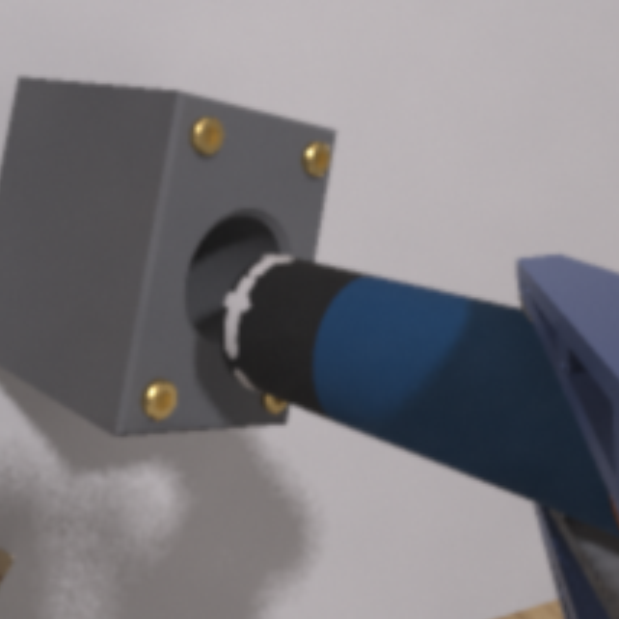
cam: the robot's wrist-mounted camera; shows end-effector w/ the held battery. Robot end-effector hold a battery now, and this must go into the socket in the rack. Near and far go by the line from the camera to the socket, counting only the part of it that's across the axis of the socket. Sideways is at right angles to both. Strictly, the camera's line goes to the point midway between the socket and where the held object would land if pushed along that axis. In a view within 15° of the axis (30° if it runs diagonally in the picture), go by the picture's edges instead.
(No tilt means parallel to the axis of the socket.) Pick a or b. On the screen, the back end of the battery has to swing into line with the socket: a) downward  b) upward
a
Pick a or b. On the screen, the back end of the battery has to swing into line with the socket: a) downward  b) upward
a
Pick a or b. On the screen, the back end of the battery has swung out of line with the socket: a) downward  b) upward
b
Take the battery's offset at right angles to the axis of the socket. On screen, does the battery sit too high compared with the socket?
No
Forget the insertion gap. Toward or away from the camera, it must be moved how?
Away from the camera
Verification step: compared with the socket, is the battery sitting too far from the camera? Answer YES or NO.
NO
